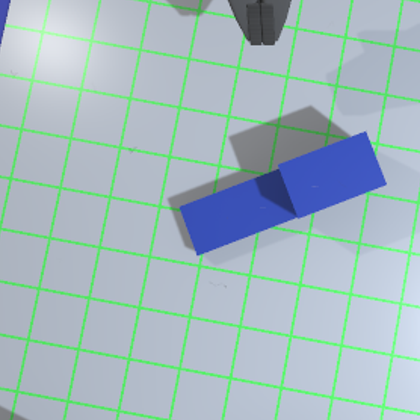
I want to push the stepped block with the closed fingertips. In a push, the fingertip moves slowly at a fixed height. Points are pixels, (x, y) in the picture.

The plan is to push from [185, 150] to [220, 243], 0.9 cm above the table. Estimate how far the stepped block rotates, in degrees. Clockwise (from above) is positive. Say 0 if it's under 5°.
-25

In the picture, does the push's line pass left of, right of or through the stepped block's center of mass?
Left of it

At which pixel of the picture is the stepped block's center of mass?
[304, 186]
